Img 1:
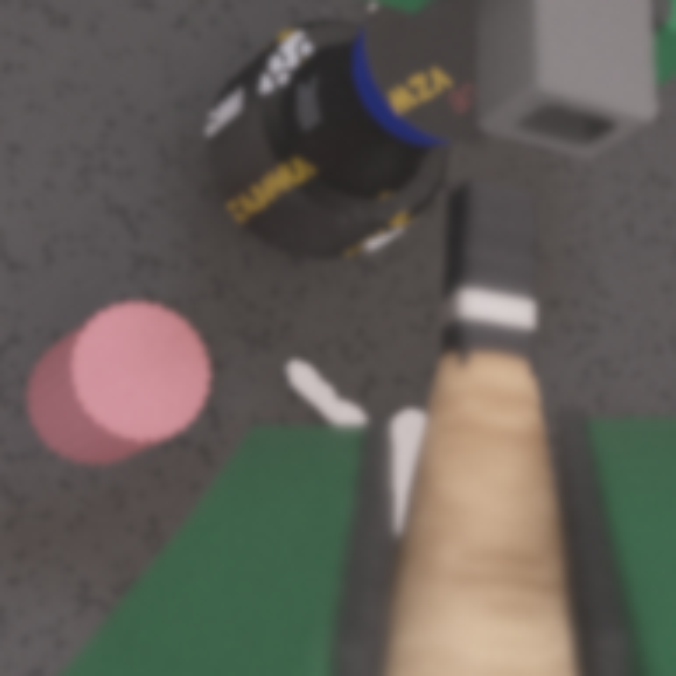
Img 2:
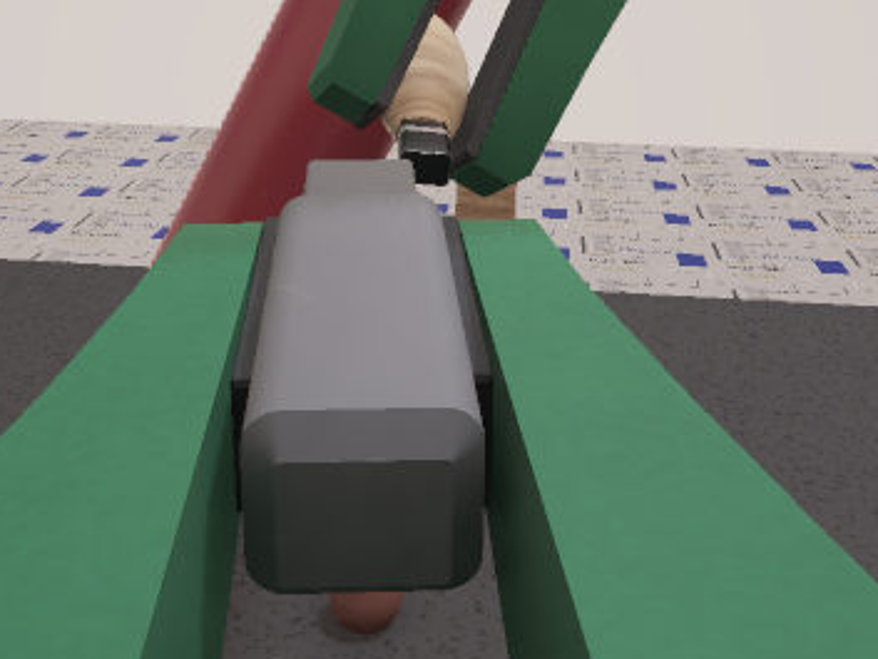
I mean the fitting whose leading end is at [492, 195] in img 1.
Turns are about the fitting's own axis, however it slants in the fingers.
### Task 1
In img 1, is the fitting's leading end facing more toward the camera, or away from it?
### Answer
Away

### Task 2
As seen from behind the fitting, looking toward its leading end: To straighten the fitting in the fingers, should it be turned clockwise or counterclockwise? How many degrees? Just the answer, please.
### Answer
26 degrees counterclockwise
